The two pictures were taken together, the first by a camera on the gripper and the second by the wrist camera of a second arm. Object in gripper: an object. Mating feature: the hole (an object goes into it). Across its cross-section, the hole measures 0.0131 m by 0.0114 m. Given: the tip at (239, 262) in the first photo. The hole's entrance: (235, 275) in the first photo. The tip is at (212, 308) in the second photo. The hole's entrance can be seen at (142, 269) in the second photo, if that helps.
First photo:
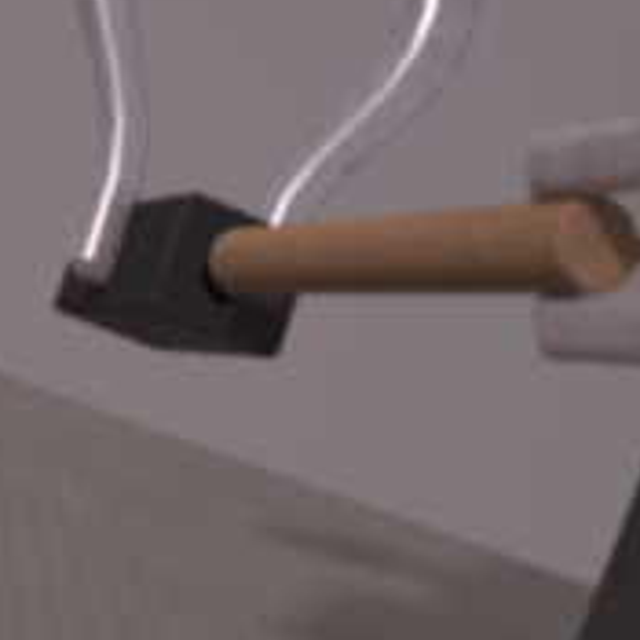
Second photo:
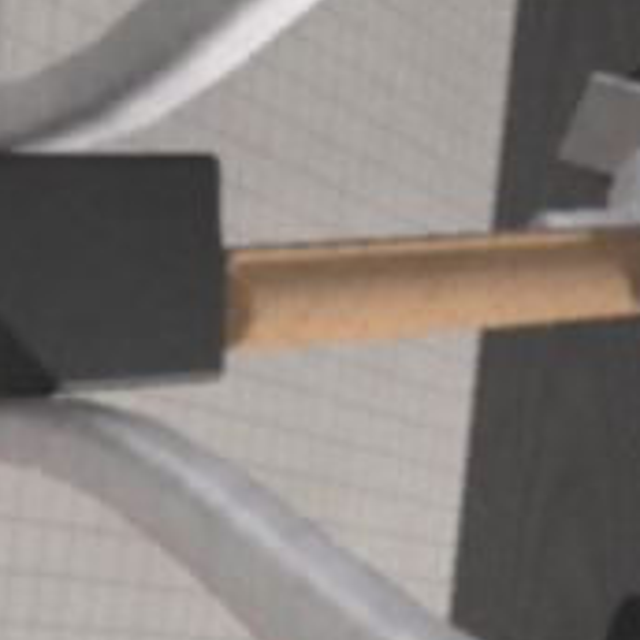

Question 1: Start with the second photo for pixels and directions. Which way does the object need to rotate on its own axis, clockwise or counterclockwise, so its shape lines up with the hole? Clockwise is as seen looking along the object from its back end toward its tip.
clockwise
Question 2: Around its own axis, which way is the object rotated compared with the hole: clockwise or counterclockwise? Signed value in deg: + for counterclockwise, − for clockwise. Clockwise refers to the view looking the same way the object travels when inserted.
+15
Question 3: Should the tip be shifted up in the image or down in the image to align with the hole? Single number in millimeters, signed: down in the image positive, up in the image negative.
-5
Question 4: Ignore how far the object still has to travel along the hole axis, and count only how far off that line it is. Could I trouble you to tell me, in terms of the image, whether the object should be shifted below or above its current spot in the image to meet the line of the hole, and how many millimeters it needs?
Above, 5 mm
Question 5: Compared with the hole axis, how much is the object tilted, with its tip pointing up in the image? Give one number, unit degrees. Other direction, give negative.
-1
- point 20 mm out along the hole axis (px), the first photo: (292, 273)
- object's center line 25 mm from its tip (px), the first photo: (318, 258)
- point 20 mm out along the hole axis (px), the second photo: (265, 264)
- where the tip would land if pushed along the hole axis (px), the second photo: (145, 311)
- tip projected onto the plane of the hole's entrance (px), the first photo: (210, 263)
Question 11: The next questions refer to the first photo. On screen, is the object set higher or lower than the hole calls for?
higher
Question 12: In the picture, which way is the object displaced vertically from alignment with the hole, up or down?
Up
